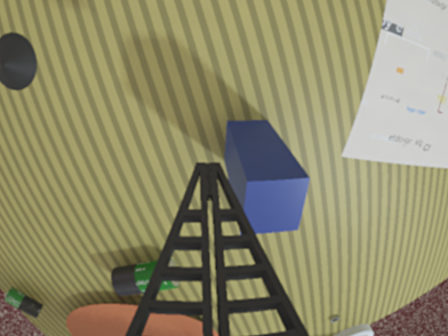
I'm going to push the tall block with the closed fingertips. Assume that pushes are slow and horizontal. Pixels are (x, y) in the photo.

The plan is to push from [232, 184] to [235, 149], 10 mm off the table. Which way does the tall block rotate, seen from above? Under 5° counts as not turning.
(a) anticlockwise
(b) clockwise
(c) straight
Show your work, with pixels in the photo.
In the photo, it goes mostly up.
The center of mass is at [257, 167]. Projected to the push's height, it's at [248, 146].
The push's line passes left of the center of mass.
Pushing up, left of the center of mass, turns it clockwise.
Answer: b
